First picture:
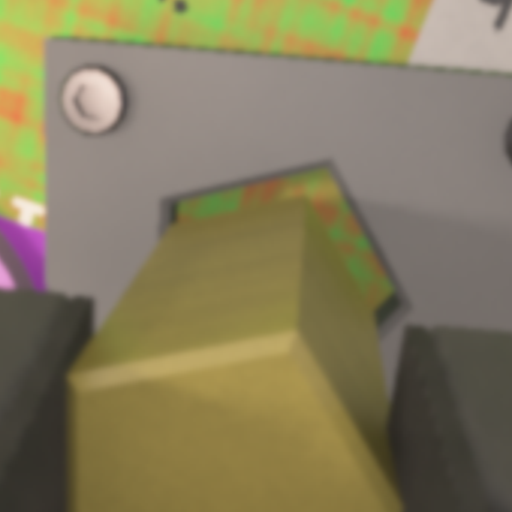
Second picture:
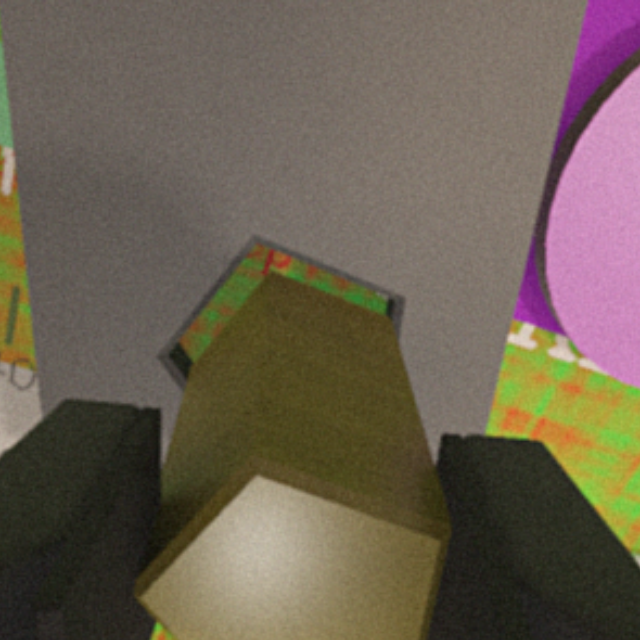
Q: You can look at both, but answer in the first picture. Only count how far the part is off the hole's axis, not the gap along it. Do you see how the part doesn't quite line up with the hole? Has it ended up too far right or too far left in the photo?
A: It's ended up too far left.
